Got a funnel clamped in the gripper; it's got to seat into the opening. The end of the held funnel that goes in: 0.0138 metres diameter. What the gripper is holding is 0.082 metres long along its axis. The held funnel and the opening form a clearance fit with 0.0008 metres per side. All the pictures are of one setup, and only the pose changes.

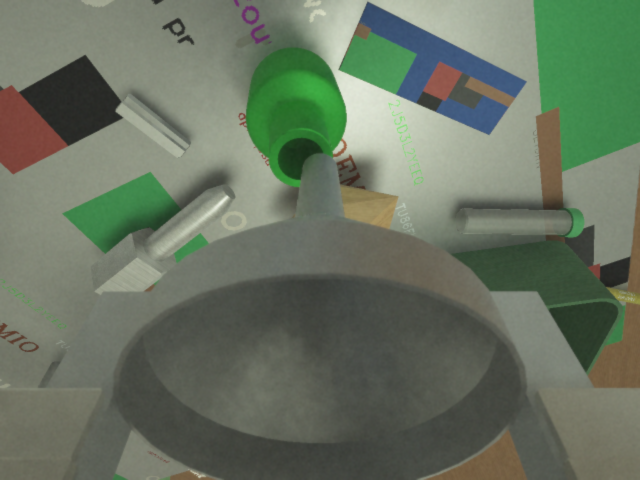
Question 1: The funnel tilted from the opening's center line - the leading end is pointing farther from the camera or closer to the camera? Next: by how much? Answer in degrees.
farther, 0.8 degrees

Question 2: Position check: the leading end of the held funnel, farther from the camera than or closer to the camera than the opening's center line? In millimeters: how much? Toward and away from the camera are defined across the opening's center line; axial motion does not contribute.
farther, 1 mm

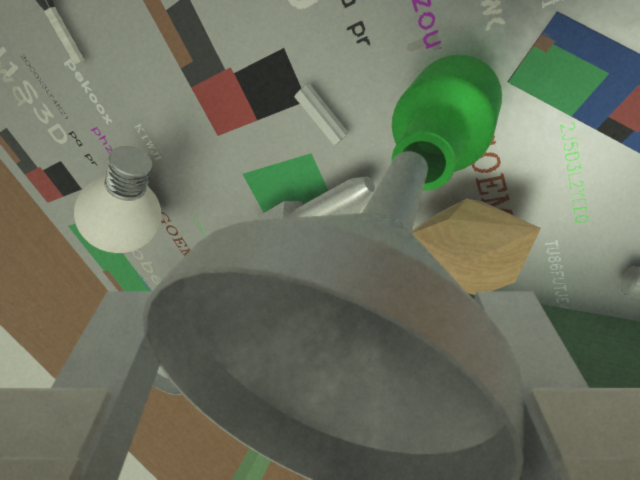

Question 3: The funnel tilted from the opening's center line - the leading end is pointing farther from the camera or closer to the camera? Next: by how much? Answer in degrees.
closer, 1.5 degrees

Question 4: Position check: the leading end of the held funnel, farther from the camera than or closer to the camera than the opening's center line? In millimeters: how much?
closer, 3 mm
